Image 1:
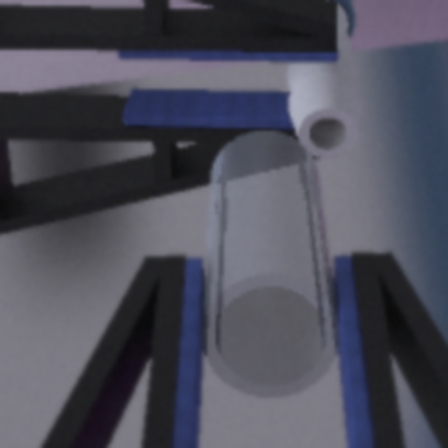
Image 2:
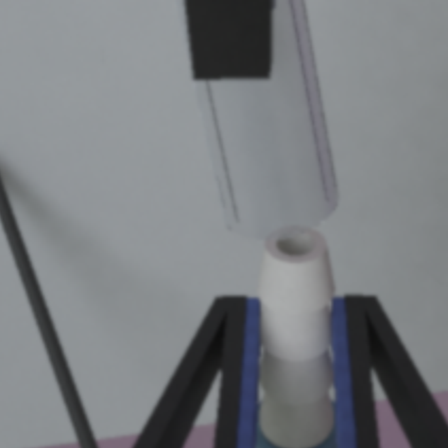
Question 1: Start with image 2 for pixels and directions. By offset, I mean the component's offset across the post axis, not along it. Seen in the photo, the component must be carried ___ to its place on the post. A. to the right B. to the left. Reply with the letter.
A
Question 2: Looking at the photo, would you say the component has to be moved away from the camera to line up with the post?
Yes
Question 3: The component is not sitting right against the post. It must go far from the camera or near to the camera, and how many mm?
Far from the camera, by 8 mm.
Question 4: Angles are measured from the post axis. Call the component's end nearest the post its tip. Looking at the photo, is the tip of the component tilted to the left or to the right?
To the right.
